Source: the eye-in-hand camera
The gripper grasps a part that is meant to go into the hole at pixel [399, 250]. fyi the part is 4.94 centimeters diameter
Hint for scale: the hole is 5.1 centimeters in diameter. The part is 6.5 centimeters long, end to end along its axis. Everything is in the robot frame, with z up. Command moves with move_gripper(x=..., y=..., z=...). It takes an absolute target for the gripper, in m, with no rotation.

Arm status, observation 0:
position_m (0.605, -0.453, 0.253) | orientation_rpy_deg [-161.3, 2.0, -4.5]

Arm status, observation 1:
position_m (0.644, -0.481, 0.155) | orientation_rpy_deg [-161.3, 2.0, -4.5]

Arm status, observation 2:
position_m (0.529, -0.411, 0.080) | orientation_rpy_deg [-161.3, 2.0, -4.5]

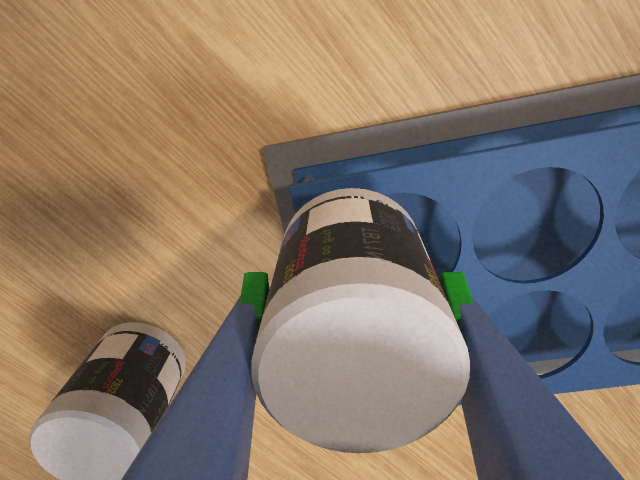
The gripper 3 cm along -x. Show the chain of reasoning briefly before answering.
Now at (0.529, -0.411, 0.080)
Move by (-0.030, 0.000, 0.000)
x: 0.529 - 0.030 = 0.499
y: -0.411 + 0.000 = -0.411
z: 0.080 + 0.000 = 0.080
So: move_gripper(x=0.499, y=-0.411, z=0.080)
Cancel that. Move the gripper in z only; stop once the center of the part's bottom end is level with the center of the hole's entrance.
move_gripper(x=0.529, y=-0.411, z=0.058)
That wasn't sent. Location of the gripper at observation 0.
(0.605, -0.453, 0.253)
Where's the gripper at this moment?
(0.529, -0.411, 0.080)
